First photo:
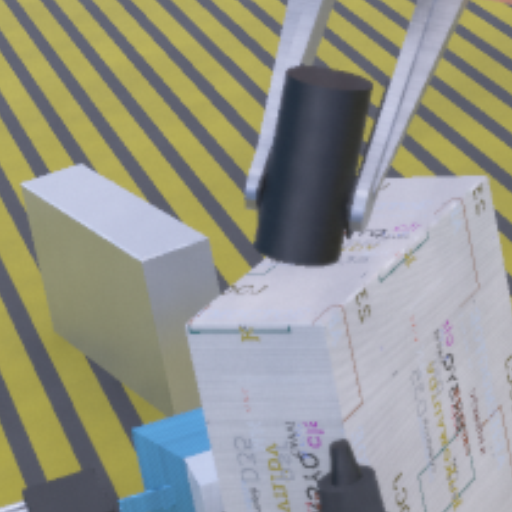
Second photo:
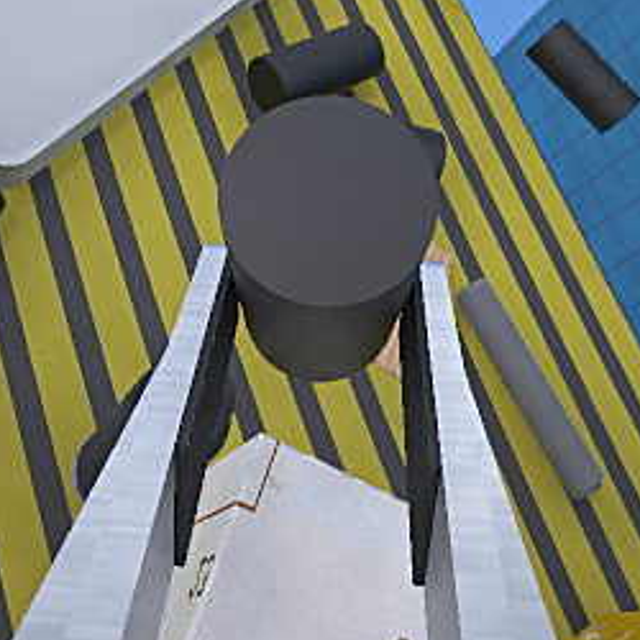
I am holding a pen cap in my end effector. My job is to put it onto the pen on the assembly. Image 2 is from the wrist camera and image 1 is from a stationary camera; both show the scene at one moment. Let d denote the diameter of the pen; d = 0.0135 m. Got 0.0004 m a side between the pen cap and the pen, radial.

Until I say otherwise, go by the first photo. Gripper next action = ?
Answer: Tilt the pen cap's tail end 21° to the left, pivoting on its leading end. Shift the pen cap 1 mm to the right and 1 mm nearer to the camera. Then push it straight on.
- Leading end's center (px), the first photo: [296, 252]
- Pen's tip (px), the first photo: [339, 443]
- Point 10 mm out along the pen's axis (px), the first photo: [330, 399]
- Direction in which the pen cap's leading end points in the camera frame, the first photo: [-0.20, 0.97, 0.11]
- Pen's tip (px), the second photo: [213, 384]
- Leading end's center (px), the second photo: [320, 303]
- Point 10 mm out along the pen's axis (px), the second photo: [232, 366]
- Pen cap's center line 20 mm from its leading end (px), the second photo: [324, 254]
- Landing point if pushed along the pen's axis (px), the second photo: [218, 391]
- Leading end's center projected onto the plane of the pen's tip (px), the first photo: [335, 442]
